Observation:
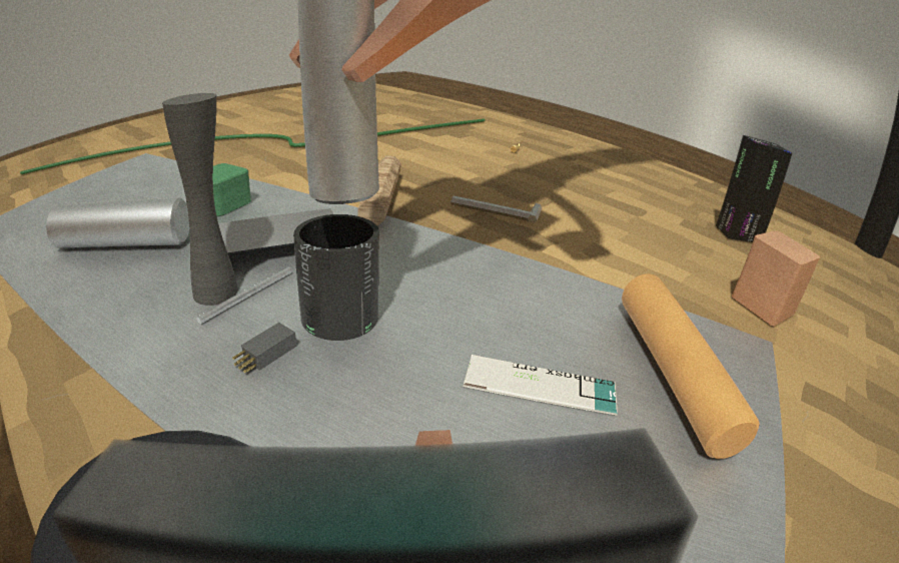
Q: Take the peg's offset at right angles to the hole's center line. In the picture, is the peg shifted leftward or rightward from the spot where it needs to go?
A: It's shifted rightward.
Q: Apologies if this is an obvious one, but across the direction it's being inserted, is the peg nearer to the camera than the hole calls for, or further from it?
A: further
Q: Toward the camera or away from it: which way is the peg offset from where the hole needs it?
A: Away
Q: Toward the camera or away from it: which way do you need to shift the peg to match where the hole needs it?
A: Toward
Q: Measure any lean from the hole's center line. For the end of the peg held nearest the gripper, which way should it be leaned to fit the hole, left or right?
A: right
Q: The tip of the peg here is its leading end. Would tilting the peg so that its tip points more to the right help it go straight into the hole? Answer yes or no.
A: no
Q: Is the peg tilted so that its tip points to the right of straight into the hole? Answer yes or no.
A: yes
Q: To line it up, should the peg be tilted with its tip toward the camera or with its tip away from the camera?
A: Tilt it 6° with its tip away from the camera.
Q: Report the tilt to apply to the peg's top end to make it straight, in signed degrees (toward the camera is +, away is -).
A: +6°
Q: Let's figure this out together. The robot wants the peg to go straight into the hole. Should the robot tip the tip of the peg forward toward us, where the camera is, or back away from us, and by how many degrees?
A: Back away from us, 6 degrees.
